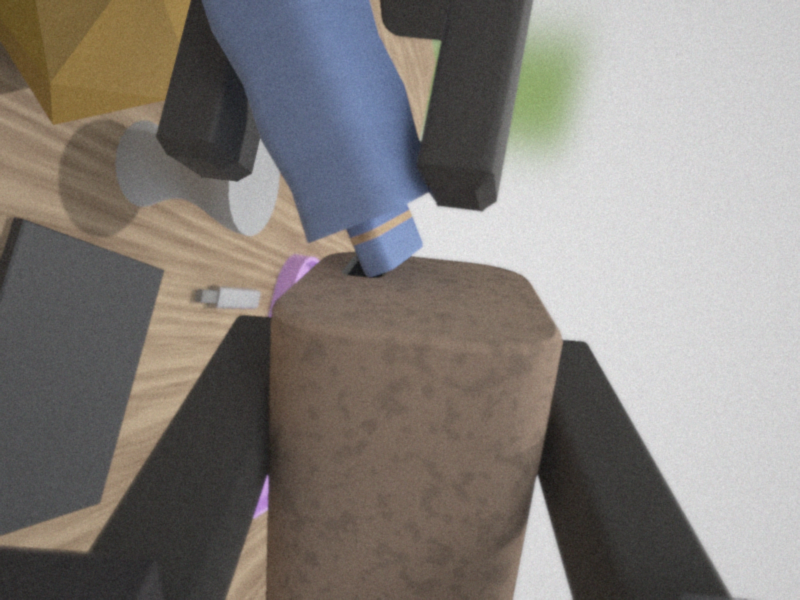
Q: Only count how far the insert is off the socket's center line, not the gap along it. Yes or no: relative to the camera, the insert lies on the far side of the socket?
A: No
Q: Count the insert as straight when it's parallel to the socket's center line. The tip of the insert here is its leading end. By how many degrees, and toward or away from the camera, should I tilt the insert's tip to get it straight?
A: 4.7 degrees, away from the camera.
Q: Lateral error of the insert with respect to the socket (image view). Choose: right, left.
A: Right
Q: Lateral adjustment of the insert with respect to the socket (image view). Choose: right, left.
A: Left
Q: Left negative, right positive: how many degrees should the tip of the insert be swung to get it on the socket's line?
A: -27.4°
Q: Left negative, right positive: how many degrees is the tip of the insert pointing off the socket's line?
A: 27.4°
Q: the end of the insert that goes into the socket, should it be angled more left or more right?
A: left
